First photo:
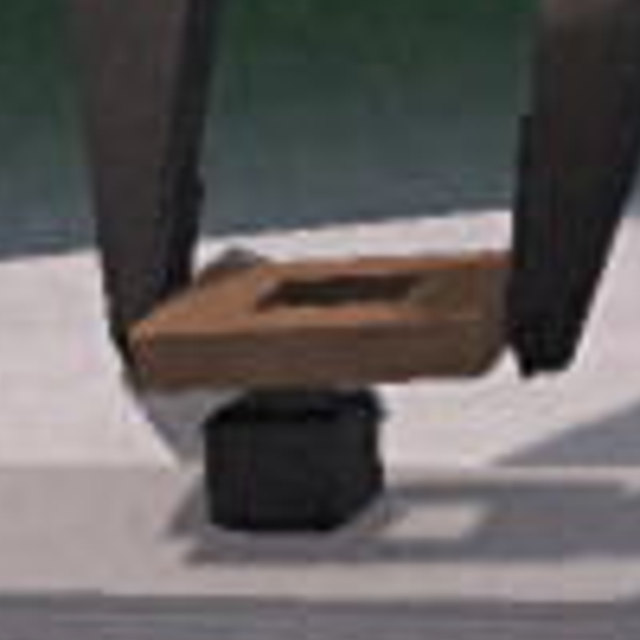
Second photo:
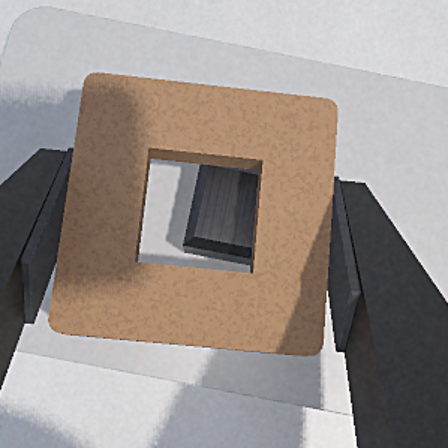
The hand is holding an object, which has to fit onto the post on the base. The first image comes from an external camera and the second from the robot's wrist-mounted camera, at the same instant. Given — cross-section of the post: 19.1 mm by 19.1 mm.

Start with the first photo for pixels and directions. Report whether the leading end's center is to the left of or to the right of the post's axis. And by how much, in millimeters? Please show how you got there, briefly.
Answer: Leading end at (346, 348), post at (290, 396)
Gap along the axis ≈ 5.7 mm
Pushed straight on, it lands at (348, 390)
Its miss has a component of 59.2 px right
Scale that way ≈ 7.26 px/mm
Offset = 59.2 / 7.26 = 8.2 mm
Answer: Right, 8.2 mm
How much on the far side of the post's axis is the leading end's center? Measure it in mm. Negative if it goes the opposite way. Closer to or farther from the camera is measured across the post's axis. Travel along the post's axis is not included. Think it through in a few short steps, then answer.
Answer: Leading end at (346, 348), post at (290, 396)
Gap along the axis ≈ 5.7 mm
Pushed straight on, it lands at (348, 390)
Its miss has a component of 2.5 px to the far side
Scale that way ≈ 1.34 px/mm
Offset = 2.5 / 1.34 = 1.9 mm
Answer: 1.9
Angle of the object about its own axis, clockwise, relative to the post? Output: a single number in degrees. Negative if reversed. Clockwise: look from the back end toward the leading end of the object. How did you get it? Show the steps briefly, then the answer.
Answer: Across its leading end, its midline runs from (175, 356) to (520, 340)
Matched to the post, that would run from (180, 352) to (515, 344)
So it's rolled about 6° counterclockwise
Answer: -6
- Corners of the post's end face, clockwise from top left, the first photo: (219, 407), (256, 385), (359, 385), (324, 407)
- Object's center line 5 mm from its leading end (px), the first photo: (342, 312)
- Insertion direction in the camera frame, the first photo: [0.06, 1.00, -0.02]
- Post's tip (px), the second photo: (238, 207)
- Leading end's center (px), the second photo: (199, 217)
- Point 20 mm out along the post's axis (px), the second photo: (243, 188)
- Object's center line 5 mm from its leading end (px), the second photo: (200, 212)
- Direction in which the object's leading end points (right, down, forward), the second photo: [-0.09, 0.23, 0.97]
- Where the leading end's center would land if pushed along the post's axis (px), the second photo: (199, 222)
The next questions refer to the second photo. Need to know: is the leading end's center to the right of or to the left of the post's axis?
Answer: Left
